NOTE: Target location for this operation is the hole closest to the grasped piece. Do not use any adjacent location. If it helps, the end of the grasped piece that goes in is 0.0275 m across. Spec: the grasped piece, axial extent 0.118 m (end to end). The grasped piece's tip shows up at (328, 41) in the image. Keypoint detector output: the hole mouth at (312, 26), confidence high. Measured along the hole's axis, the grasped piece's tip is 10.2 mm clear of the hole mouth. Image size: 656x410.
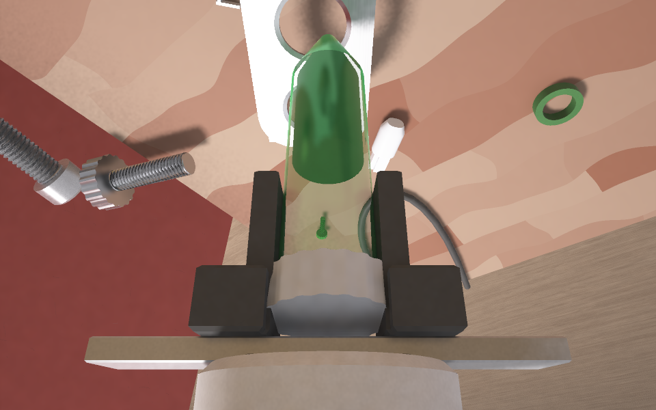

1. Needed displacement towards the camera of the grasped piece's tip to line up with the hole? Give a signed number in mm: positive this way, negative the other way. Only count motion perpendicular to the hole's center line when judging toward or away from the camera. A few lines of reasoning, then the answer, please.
Tip at (328, 41), hole at (312, 26)
Gap along the axis ≈ 10.2 mm
Pushed straight in, it lands at (328, 29)
Its miss has a component of 1.1 px away from the camera
Scale that way ≈ 2.27 px/mm
Offset = 1.1 / 2.27 = 0.5 mm
Final answer: 0.5
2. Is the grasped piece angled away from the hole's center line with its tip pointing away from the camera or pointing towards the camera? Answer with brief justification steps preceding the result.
If it were straight, the grasped piece would be seen about 28° from end-on
It's seen about 35° from end-on
Its rear end leans 35 - 28 = 7° away from the camera, so its tip points towards the camera
Final answer: towards
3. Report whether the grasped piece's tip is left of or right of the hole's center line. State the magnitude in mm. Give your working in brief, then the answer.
Tip at (328, 41), hole at (312, 26)
Gap along the axis ≈ 10.2 mm
Pushed straight in, it lands at (328, 29)
Its miss has a component of 16.1 px right
Scale that way ≈ 2.34 px/mm
Offset = 16.1 / 2.34 = 6.9 mm
Final answer: right, 6.9 mm
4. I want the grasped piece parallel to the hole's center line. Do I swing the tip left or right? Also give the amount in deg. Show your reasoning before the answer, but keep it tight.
Tip at (328, 41)
50 mm back along its center line: (328, 129)
If it were straight, that would be at (323, 115)
The difference has a component of 5.7 px right
At about 2.94 px/mm, that's 5.7 / 2.94 = 1.9 mm
Its rear end leans asin(1.9 / 50) = 2° that way, so its tip points left
Final answer: right, 2 degrees
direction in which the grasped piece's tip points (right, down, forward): [0.00, -0.82, 0.57]
